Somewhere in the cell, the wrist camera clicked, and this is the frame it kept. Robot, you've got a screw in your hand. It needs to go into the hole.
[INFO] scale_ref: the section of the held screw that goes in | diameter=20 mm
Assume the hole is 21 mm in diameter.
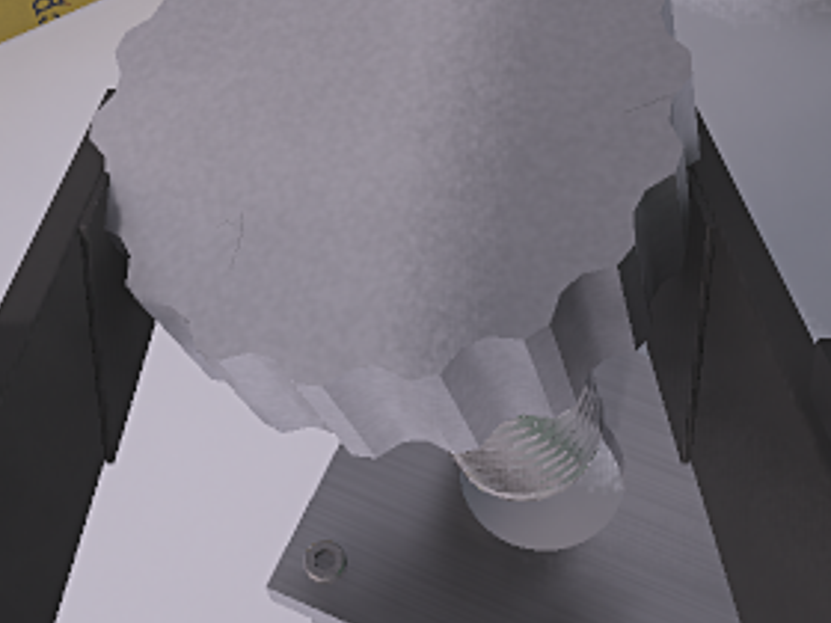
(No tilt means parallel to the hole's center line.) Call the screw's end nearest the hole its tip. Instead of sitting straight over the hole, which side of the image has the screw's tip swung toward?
Right
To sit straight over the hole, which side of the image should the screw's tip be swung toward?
Left
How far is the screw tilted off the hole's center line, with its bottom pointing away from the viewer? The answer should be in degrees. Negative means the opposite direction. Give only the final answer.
6
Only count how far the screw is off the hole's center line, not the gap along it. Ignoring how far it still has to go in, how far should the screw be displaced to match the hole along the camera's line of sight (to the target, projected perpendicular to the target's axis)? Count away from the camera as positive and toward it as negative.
-2.2 mm
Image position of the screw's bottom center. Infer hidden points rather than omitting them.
(525, 426)
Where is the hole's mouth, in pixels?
(542, 470)
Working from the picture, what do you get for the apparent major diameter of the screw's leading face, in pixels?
147
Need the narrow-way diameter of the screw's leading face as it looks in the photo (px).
138
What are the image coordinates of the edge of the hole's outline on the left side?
(459, 464)
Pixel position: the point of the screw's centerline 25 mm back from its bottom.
(489, 347)
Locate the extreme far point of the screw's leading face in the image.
(527, 357)
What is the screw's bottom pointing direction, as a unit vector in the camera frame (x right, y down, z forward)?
[0.23, 0.48, 0.85]
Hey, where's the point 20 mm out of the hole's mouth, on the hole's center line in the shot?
(546, 400)
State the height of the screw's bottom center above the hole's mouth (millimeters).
8.0
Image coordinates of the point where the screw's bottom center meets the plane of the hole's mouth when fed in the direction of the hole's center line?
(524, 452)
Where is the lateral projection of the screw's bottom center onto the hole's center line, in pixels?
(543, 444)
